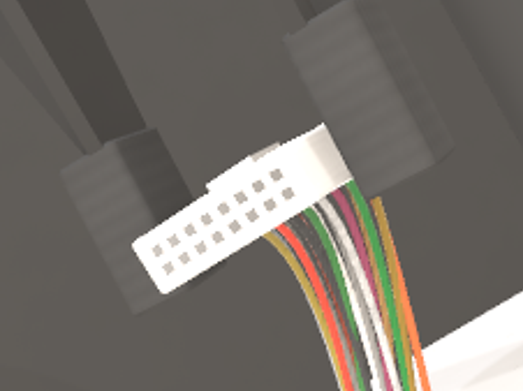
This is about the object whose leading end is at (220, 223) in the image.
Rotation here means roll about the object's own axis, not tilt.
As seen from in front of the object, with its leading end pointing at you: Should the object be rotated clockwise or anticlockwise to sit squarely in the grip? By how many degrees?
4.4° clockwise
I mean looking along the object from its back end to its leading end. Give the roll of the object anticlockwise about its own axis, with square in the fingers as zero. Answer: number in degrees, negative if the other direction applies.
-4.4
